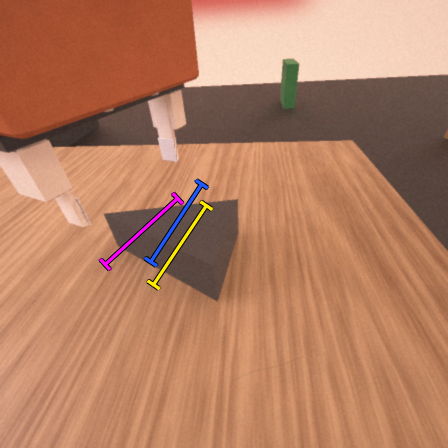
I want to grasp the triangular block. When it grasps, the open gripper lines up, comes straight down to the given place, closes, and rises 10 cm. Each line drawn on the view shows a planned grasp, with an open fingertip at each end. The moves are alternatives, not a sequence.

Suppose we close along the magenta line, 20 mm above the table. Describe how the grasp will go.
It's held firmly, and lifts cleanly.

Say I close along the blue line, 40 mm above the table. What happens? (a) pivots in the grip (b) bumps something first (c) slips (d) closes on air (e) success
d

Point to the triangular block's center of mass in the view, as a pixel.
(186, 240)
